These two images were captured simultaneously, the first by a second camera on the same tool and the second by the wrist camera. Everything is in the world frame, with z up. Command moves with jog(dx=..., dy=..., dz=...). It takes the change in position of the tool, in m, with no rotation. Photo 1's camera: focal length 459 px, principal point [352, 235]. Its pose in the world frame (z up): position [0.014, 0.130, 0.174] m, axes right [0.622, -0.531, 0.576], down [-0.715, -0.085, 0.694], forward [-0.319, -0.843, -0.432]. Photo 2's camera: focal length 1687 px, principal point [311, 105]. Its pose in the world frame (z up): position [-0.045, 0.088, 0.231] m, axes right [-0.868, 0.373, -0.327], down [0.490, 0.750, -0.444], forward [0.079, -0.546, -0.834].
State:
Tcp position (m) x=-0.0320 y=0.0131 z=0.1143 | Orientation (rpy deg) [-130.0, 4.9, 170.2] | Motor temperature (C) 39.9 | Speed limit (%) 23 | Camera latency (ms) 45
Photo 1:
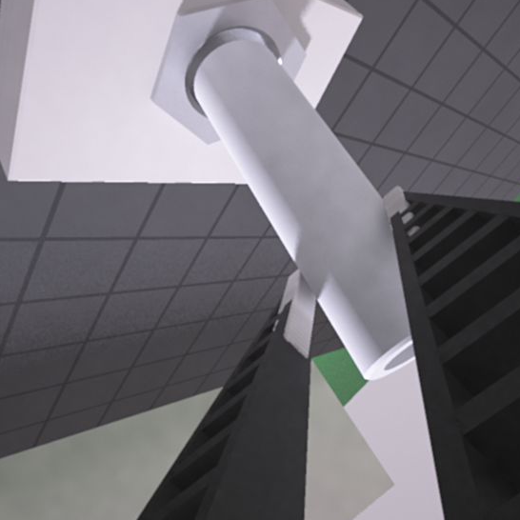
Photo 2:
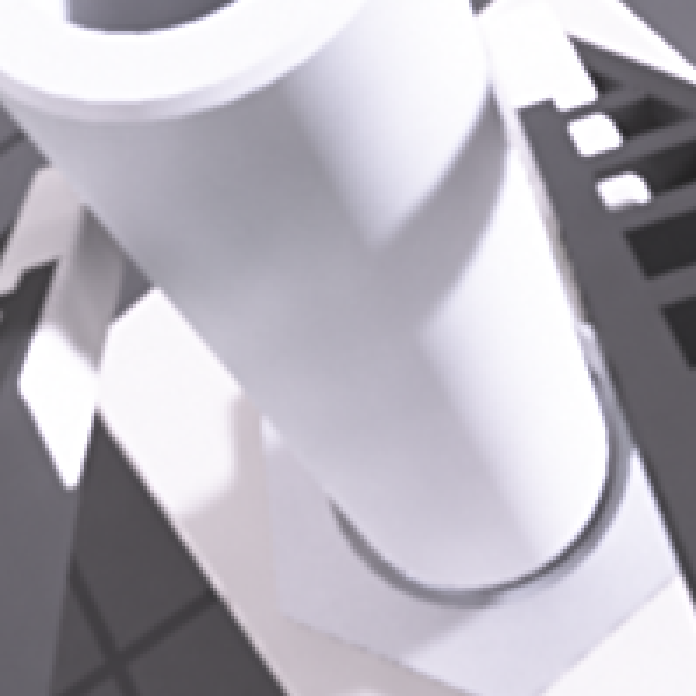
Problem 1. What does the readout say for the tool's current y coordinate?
0.0131 m
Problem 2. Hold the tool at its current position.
jog(dx=0.0000, dy=0.0000, dz=0.0000)
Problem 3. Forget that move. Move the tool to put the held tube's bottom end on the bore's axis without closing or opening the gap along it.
jog(dx=-0.0004, dy=-0.0020, dz=0.0000)
